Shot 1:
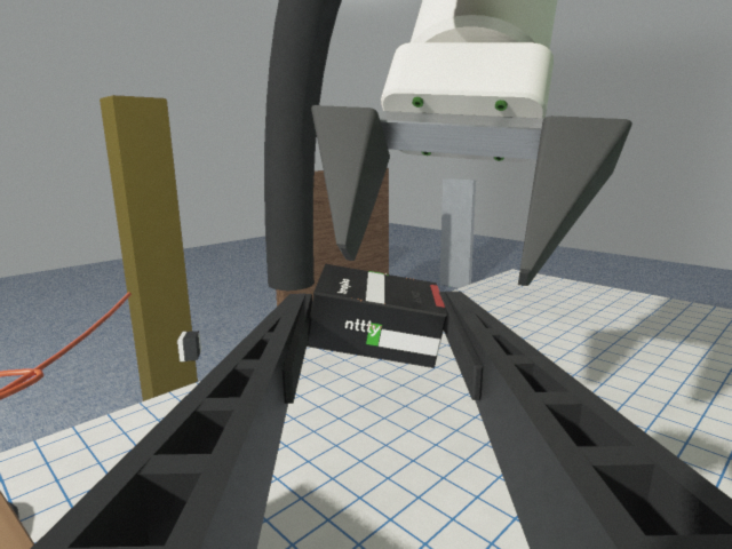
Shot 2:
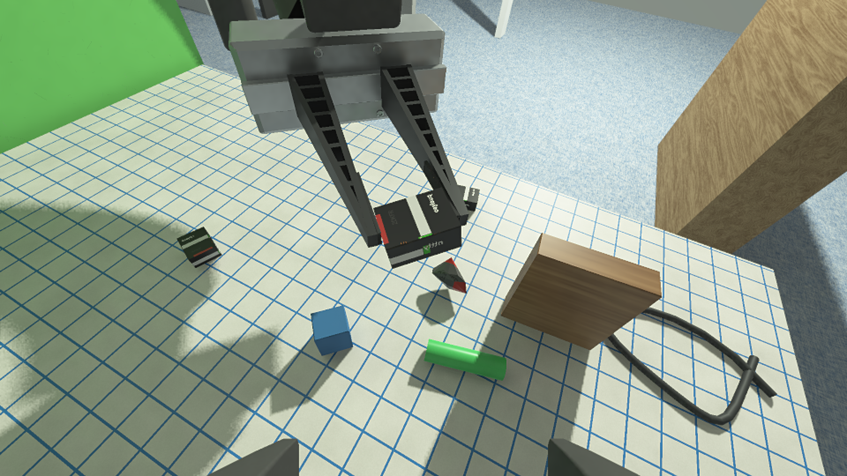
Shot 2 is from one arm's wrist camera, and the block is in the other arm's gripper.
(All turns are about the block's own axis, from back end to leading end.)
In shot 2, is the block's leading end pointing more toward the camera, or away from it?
Toward

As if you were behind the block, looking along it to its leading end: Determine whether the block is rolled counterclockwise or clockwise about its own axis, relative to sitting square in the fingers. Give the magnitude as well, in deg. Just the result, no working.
Clockwise, 10°
